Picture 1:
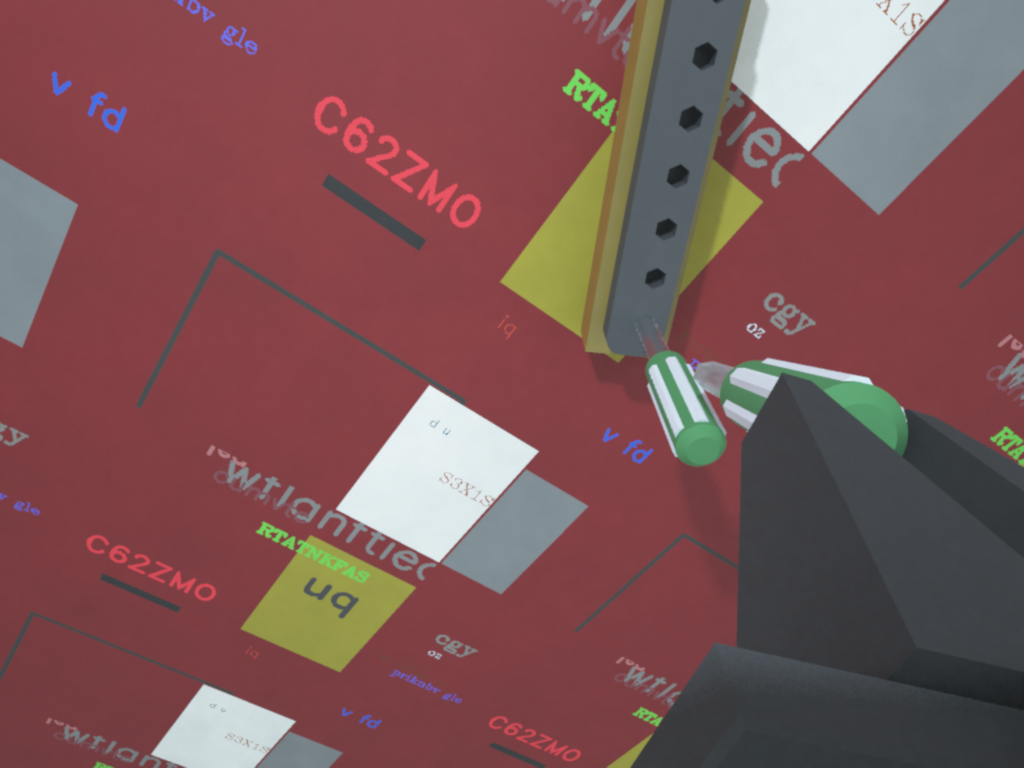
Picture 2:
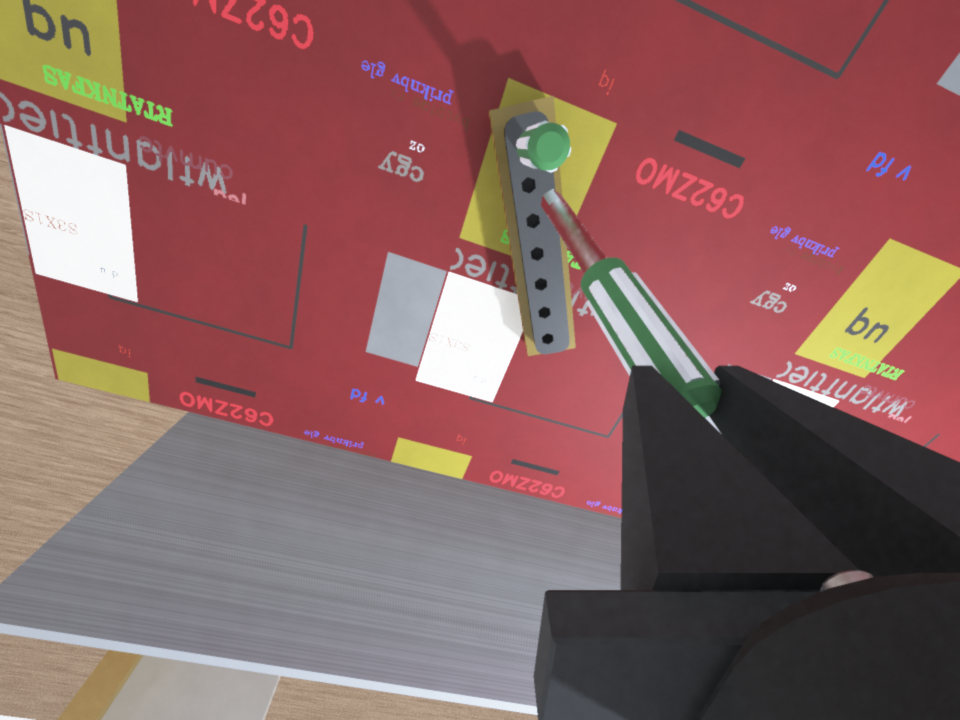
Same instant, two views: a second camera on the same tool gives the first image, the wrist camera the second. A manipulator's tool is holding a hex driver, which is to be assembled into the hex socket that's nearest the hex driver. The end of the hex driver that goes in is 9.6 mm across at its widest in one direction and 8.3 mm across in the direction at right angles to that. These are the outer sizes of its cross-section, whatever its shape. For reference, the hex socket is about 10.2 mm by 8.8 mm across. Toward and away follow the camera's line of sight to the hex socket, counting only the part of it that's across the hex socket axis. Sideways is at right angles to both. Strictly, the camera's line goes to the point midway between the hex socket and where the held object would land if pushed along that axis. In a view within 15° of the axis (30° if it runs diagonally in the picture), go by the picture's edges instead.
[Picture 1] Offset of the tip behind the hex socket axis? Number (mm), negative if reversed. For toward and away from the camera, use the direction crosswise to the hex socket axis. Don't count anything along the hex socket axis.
+1.4
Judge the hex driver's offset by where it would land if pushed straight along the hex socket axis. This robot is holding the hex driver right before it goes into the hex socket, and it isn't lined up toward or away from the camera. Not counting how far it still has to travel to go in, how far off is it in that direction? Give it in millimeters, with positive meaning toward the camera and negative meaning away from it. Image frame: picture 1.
-1.4 mm
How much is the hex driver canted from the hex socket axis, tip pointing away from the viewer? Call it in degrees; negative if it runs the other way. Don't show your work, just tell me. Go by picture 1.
+22.7
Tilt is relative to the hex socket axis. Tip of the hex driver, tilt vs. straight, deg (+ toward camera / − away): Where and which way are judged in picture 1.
-22.7°
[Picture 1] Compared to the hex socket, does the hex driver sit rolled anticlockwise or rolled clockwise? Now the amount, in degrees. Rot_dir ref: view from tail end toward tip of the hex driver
11.1° clockwise
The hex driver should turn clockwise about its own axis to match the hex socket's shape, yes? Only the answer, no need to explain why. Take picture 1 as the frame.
no
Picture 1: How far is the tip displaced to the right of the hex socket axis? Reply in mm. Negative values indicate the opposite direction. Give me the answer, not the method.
-1.2
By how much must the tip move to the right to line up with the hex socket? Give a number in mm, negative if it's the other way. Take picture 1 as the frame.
+1.2
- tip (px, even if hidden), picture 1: [707, 374]
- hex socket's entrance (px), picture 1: [655, 278]
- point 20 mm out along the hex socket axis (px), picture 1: [664, 294]
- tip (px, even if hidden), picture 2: [550, 199]
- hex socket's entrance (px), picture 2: [528, 185]
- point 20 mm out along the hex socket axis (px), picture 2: [532, 188]
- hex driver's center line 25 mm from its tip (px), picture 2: [570, 228]
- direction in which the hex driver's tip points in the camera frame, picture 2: [-0.21, -0.74, 0.64]
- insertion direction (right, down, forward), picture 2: [0.00, -0.48, 0.88]
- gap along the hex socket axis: 89.8 mm
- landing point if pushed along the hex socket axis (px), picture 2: [528, 182]
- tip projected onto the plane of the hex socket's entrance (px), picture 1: [654, 282]
